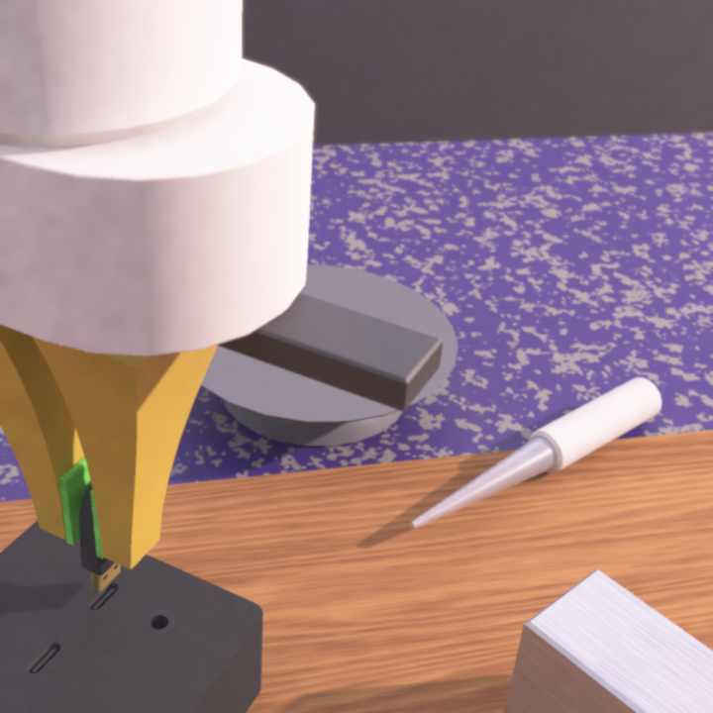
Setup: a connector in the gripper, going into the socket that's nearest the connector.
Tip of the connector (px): [106, 580]
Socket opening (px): [103, 596]
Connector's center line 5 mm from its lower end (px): [105, 564]
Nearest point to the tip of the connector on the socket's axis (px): [102, 583]
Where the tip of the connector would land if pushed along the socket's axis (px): [107, 592]
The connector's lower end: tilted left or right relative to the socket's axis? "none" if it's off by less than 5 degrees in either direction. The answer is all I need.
none
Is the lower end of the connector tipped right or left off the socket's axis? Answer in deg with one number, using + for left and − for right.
3
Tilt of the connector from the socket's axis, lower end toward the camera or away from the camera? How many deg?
2 degrees away
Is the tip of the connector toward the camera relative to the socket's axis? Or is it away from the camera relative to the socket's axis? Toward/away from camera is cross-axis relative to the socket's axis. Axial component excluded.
Away
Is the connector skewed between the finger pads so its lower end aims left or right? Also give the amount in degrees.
3 degrees left
